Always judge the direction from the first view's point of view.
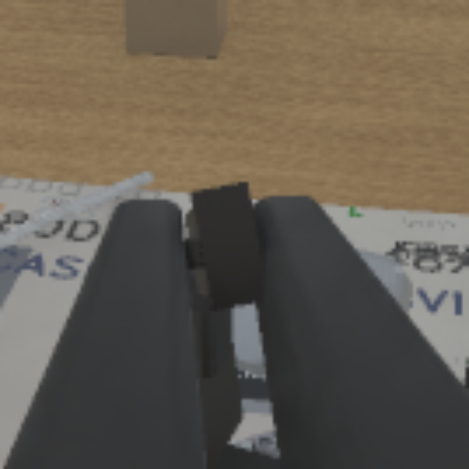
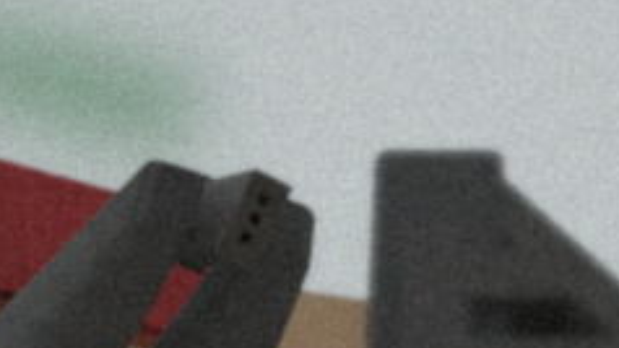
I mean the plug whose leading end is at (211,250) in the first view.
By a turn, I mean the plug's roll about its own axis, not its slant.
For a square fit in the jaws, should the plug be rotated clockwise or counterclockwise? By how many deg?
9° clockwise
